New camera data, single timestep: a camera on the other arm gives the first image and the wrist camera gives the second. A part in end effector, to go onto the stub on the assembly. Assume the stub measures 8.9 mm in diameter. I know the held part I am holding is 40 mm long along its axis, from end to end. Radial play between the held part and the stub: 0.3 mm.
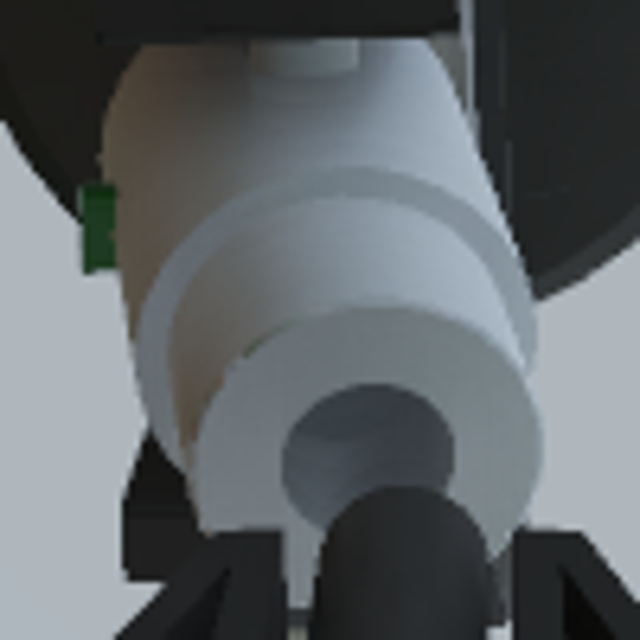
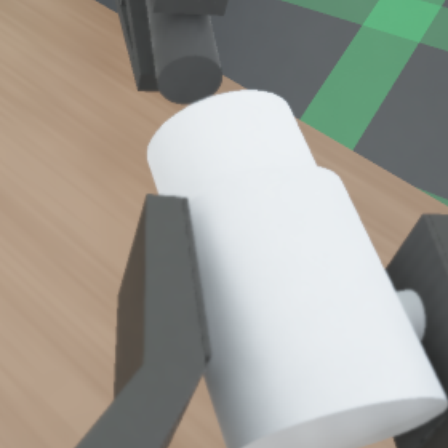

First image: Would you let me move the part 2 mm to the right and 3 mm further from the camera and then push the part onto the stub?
Not yet. Tilt the part's back end 11° to the right and 12° further from the camera, pivoting on its leading end. Then make that move, and guide it straight on.
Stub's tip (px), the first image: (404, 567)
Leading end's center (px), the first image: (368, 462)
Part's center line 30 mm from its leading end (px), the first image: (301, 219)
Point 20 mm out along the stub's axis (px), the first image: (412, 456)
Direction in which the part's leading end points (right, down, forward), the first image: [0.17, 0.41, -0.89]
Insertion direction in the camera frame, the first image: [0.00, 0.20, -0.98]
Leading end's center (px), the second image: (217, 135)
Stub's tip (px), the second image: (189, 80)
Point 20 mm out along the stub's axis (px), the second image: (208, 188)
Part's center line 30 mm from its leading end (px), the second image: (301, 347)
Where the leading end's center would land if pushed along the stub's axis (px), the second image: (208, 93)
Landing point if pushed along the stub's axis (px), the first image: (362, 509)
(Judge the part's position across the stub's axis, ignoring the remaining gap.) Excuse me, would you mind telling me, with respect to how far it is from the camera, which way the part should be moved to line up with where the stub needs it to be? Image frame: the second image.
Nearer the camera
